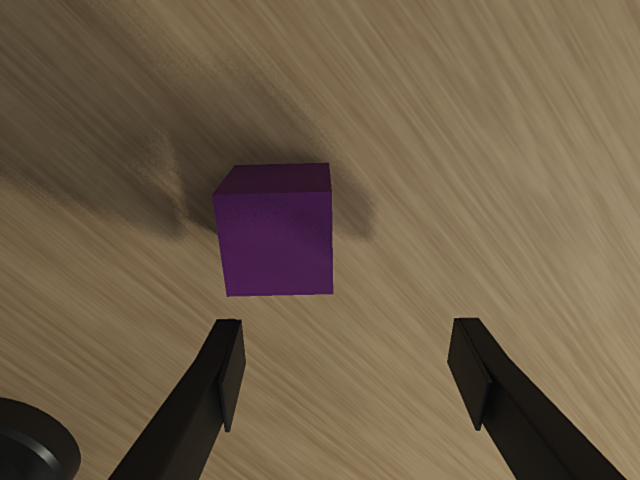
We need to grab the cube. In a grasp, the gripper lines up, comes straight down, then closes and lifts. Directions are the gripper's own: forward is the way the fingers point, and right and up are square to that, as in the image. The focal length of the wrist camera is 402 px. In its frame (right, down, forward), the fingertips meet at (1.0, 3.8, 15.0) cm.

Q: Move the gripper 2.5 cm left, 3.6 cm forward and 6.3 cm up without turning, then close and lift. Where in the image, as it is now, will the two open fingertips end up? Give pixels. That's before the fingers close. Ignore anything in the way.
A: (181, 153) and (378, 152)

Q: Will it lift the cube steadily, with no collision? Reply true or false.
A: false

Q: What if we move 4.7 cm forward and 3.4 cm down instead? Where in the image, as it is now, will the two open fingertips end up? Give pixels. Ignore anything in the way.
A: (264, 336) and (414, 335)

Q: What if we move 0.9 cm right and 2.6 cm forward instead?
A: (275, 303) and (453, 302)

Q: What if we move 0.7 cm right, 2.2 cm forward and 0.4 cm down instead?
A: (270, 316) and (449, 315)

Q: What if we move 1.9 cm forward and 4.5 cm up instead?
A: (242, 211) and (450, 210)

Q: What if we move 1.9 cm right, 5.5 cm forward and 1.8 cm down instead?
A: (300, 301) and (449, 300)

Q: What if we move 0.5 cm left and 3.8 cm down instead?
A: (239, 415) and (425, 414)
